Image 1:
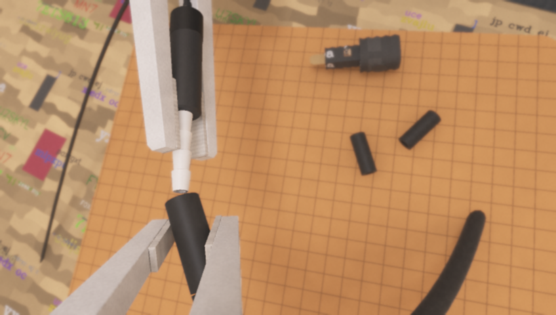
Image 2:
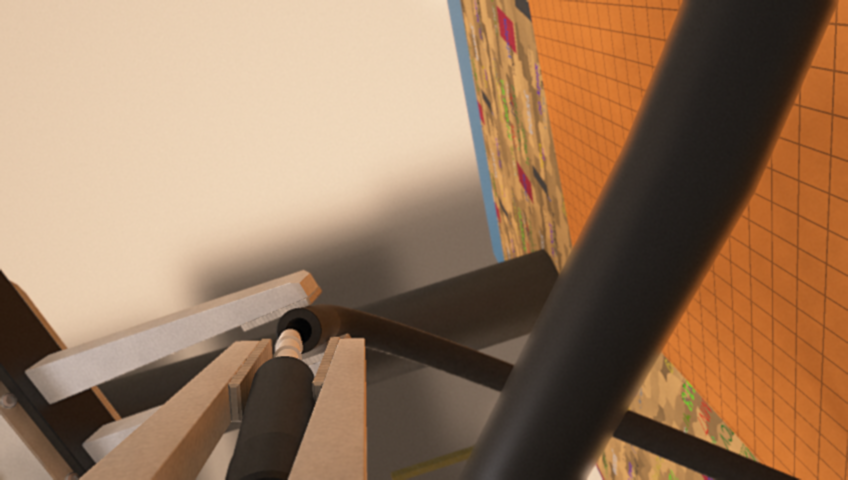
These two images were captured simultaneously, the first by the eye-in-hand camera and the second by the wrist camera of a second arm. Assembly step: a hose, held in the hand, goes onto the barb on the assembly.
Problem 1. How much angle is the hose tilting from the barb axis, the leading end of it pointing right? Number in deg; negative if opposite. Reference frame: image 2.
-13
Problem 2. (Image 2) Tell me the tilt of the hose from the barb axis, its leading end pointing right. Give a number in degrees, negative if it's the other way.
-13
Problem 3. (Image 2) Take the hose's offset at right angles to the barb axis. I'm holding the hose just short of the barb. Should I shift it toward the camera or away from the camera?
I should shift it away from the camera.
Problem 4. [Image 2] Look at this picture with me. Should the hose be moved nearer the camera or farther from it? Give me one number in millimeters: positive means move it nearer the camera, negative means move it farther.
-2 mm
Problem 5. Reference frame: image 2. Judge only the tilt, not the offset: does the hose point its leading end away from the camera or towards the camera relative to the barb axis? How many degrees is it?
Towards, 13 deg
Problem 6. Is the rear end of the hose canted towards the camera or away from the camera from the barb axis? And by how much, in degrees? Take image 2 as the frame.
Away, 13 deg
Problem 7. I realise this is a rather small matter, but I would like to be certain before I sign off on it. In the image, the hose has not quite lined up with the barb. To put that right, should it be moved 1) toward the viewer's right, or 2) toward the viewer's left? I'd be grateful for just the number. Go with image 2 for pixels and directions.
2
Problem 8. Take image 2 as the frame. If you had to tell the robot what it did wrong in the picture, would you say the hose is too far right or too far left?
I'd say it's too far right.
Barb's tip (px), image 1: (180, 191)
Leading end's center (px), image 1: (181, 198)
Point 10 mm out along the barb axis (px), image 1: (179, 223)
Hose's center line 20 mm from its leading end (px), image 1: (200, 259)
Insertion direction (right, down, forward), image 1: [-0.05, -0.94, 0.35]
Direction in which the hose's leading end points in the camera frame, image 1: [-0.35, -0.89, 0.28]
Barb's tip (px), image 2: (290, 338)
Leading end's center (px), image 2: (298, 330)
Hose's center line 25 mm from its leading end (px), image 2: (318, 324)
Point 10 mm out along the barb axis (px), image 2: (291, 326)
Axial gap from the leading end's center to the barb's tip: 2 mm
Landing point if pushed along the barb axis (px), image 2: (298, 333)
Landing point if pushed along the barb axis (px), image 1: (181, 193)
